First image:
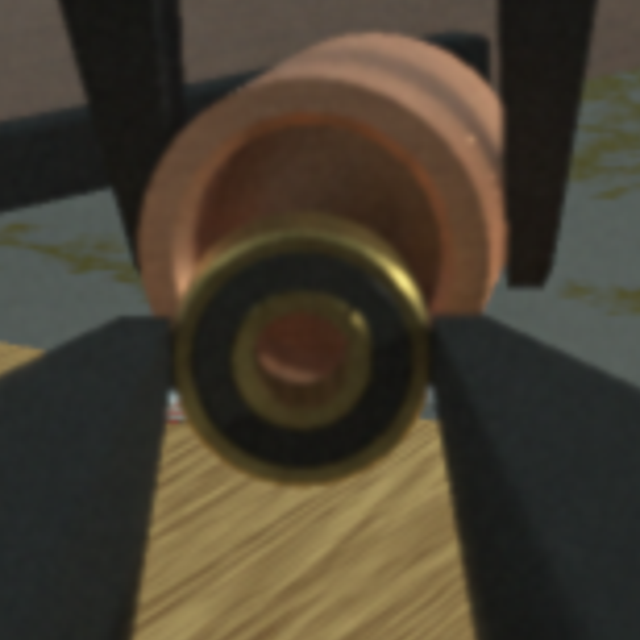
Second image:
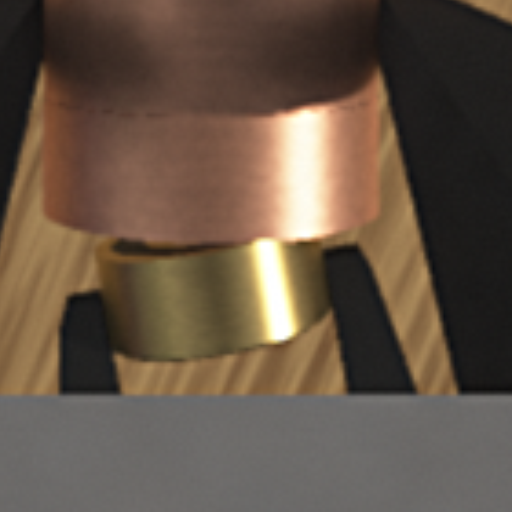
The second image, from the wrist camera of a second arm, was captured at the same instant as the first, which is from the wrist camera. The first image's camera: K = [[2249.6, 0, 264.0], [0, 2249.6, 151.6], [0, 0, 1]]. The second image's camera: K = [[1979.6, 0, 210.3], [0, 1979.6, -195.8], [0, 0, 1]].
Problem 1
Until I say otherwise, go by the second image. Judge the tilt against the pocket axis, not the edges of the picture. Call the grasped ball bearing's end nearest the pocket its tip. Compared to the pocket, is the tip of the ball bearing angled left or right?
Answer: Left.
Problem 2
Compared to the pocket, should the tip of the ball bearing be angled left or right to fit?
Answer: Right.
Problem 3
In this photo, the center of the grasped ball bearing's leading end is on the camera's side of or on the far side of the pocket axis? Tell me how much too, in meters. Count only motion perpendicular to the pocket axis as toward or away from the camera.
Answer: Far side, 0.005 m
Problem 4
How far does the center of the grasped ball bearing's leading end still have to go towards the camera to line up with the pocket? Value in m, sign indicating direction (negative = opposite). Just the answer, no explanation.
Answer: 0.005
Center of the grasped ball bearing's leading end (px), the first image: (301, 335)
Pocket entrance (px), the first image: (312, 253)
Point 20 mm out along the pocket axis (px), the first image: (260, 313)
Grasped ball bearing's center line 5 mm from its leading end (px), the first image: (301, 351)
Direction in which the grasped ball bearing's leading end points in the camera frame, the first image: [0.01, -0.14, 0.99]
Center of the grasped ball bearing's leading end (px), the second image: (204, 230)
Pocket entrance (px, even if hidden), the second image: (210, 208)
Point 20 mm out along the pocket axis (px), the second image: (210, 466)
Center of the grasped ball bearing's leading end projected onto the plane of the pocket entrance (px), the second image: (204, 195)
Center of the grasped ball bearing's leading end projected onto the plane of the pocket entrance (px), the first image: (307, 327)
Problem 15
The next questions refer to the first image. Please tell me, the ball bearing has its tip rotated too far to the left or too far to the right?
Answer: Too far to the left.
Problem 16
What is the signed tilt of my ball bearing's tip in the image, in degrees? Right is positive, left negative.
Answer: -10°
